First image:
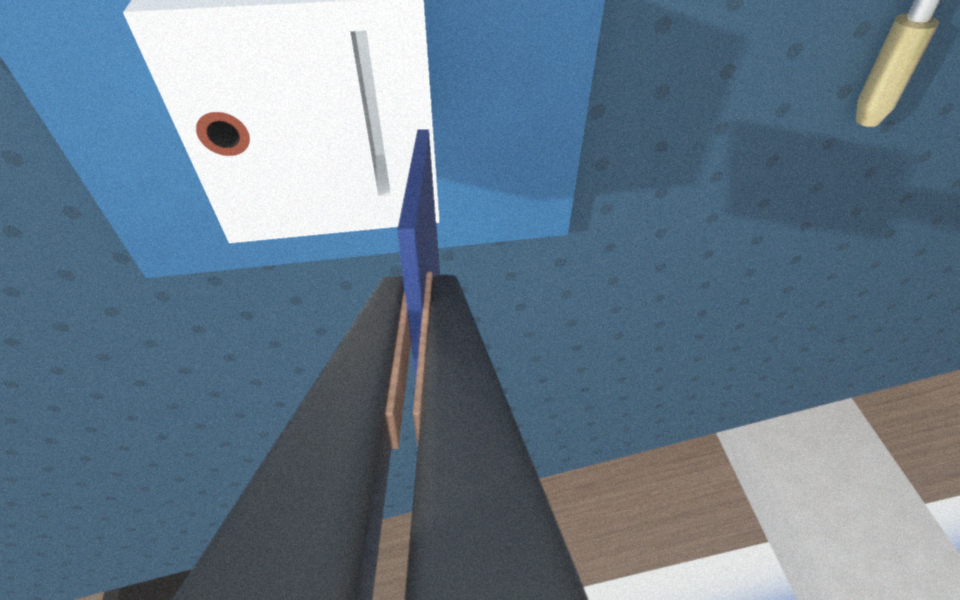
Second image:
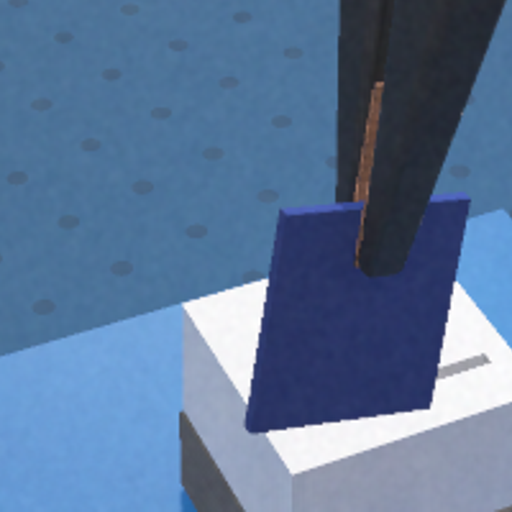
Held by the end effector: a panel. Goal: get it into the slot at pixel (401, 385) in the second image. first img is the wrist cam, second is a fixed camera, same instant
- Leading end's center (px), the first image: (429, 209)
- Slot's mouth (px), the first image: (373, 123)
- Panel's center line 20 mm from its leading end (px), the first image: (424, 254)
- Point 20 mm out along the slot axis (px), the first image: (376, 179)
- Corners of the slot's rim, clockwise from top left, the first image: (349, 30), (366, 29), (391, 195), (378, 196)
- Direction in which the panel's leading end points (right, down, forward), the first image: [-0.03, -0.61, 0.79]
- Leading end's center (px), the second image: (338, 418)
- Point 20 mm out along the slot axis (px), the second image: (405, 303)
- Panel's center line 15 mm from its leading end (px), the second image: (351, 345)
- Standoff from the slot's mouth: 7.4 mm
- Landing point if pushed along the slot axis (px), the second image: (337, 449)
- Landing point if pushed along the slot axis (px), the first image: (426, 189)
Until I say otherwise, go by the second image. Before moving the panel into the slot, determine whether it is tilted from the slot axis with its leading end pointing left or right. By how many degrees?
7° left
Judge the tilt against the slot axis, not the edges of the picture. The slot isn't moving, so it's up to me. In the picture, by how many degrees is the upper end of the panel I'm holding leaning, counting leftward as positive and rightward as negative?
-7°
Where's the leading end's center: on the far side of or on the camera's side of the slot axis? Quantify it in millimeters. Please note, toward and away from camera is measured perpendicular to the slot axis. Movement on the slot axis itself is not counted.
17.5 mm to the camera's side
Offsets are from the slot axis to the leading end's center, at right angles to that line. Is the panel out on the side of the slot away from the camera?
No
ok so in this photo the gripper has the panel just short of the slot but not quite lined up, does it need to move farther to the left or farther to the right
farther to the right
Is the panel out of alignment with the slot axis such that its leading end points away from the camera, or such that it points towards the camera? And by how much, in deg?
12° towards
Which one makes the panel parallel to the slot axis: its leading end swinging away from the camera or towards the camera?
Away
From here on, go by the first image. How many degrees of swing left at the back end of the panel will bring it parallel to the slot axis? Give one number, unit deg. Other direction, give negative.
-7
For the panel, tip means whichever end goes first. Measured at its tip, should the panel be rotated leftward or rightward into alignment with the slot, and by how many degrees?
Leftward, 7°
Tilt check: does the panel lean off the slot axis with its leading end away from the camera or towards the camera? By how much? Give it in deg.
12° away
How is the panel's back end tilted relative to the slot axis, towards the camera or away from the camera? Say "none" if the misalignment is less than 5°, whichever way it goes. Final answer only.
Towards
